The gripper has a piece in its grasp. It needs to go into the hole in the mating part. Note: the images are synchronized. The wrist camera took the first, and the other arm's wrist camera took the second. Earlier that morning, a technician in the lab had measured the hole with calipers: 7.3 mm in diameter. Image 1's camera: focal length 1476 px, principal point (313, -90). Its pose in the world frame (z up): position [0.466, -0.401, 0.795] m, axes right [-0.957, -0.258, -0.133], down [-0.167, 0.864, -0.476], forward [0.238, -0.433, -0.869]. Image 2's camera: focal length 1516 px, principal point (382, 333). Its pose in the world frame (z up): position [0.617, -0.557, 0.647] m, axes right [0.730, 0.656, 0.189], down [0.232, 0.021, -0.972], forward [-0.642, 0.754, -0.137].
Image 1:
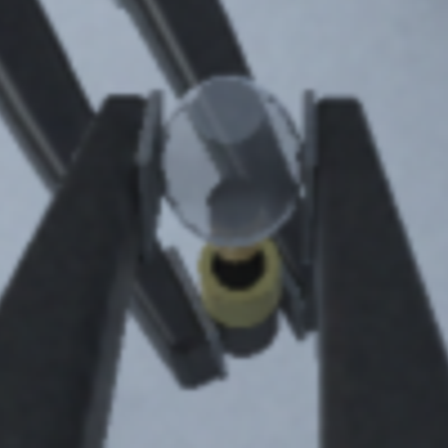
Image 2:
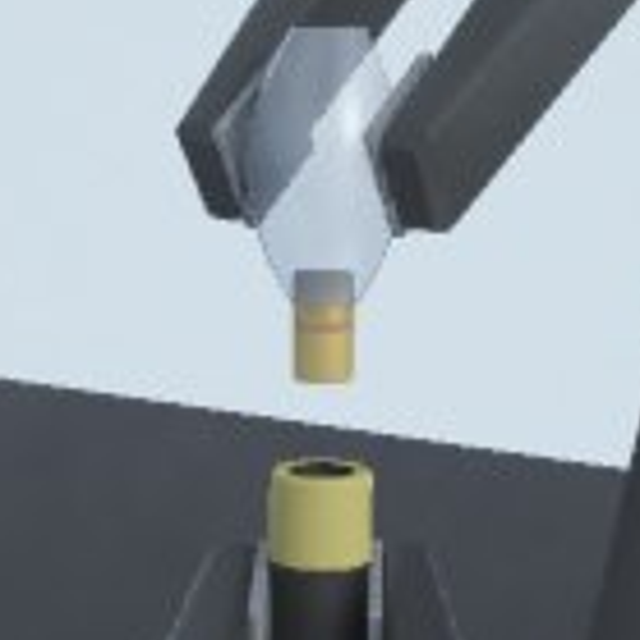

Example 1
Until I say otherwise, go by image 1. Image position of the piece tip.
(236, 236)
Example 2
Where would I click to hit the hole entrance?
(238, 263)
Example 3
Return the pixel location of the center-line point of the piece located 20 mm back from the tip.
(231, 172)
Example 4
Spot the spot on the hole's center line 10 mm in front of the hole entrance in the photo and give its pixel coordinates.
(236, 235)
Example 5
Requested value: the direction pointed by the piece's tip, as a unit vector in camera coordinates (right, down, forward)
[-0.02, 0.55, 0.84]
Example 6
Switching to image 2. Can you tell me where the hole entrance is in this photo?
(321, 469)
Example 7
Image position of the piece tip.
(323, 379)
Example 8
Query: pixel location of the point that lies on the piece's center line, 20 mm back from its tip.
(325, 188)
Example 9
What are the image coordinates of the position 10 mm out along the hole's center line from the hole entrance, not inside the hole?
(323, 376)
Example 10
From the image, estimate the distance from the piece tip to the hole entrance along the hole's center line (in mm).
9.7 mm
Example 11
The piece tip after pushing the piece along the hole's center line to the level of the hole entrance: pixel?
(321, 469)
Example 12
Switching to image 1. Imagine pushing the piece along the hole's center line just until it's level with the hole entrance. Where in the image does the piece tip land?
(238, 263)
